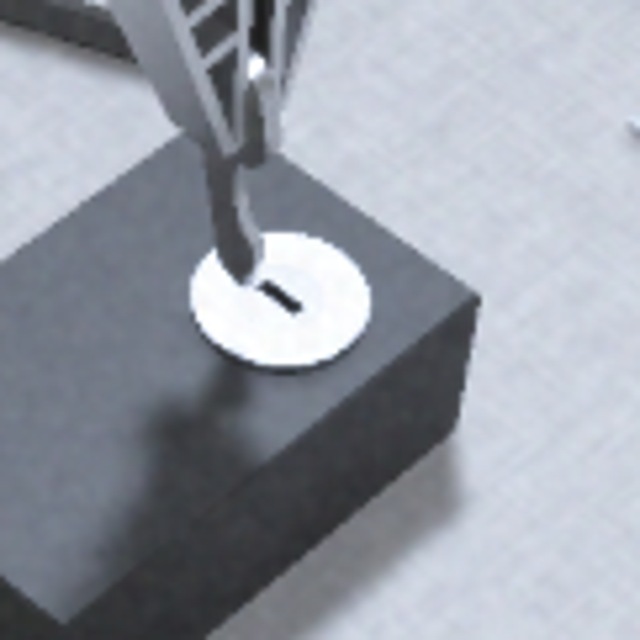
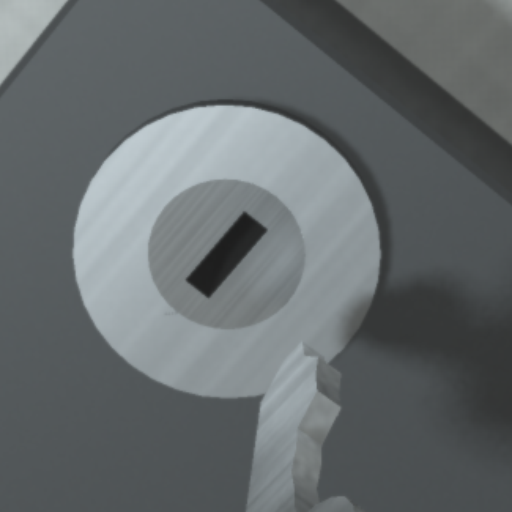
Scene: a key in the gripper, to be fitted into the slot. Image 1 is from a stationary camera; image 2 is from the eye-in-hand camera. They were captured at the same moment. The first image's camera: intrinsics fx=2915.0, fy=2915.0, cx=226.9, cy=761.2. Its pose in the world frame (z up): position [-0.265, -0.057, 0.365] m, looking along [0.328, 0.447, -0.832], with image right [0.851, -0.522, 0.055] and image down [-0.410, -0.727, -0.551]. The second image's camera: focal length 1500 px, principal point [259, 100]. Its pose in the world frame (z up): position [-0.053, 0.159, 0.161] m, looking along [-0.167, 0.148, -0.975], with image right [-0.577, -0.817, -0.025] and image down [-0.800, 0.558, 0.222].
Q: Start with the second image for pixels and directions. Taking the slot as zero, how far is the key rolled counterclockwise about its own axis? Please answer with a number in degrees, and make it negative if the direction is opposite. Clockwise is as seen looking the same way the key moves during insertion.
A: 1

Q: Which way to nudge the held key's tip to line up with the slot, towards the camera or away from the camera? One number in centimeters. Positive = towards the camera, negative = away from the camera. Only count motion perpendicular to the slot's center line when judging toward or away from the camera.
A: 0.5

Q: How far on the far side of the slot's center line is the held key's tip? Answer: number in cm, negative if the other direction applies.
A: 0.5

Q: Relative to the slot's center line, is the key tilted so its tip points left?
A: No

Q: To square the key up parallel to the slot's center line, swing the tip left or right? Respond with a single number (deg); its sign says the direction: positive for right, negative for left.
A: -3

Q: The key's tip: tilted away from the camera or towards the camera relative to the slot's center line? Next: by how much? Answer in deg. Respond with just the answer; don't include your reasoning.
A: Towards, 10°

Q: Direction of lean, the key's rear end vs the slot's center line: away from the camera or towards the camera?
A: Away
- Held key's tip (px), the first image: [245, 282]
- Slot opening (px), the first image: [280, 297]
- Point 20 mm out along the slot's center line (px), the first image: [290, 204]
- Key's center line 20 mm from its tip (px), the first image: [231, 180]
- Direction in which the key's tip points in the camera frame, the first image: [0.10, 0.60, 0.79]
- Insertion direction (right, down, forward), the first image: [-0.06, 0.55, 0.83]
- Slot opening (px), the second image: [226, 254]
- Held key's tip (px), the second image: [304, 358]
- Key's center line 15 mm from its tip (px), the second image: [293, 468]
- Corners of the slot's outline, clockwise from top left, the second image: [244, 210], [268, 229], [208, 298], [184, 280]
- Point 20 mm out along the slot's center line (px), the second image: [214, 340]
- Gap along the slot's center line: 1.0 cm
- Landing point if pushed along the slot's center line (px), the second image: [303, 315]
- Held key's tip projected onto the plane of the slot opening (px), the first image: [241, 327]
